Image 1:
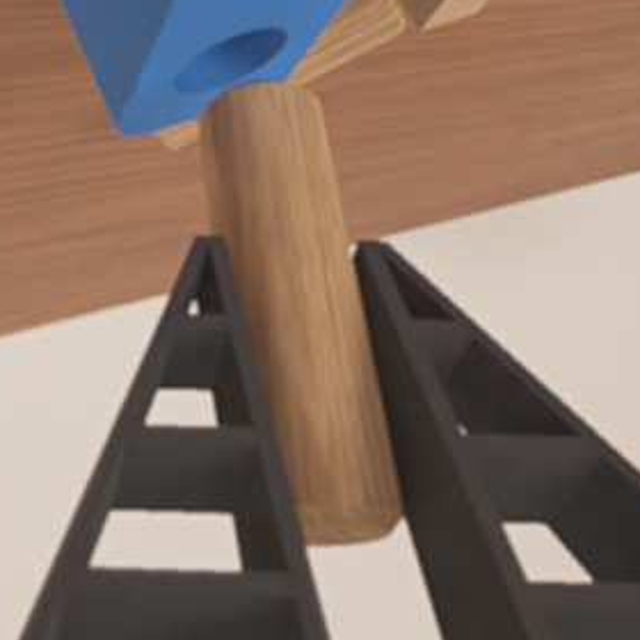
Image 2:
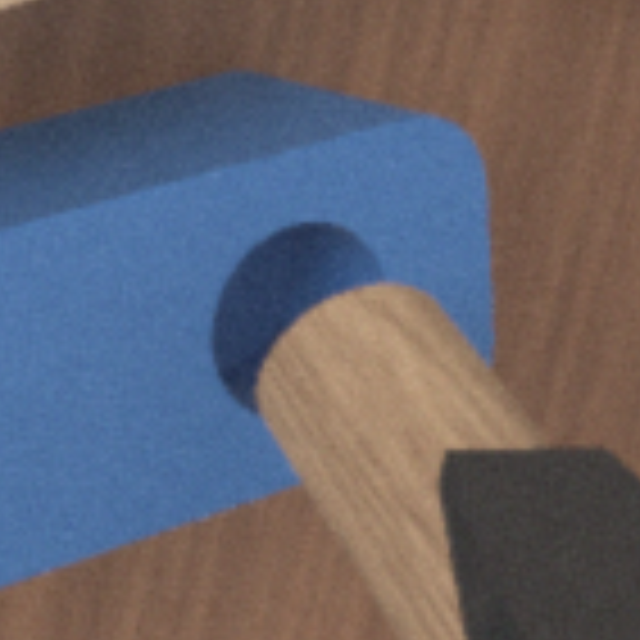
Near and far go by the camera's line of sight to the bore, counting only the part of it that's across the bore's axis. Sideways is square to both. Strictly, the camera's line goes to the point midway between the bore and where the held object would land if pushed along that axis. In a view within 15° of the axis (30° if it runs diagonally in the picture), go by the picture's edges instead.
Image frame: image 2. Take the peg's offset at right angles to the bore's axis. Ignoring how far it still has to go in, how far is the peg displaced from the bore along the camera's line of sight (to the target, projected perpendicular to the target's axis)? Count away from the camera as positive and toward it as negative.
-1.1 mm
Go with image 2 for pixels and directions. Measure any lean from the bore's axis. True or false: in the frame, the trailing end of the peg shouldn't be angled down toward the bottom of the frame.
True
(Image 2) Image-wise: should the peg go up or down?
Up
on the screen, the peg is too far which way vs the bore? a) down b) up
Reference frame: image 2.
a
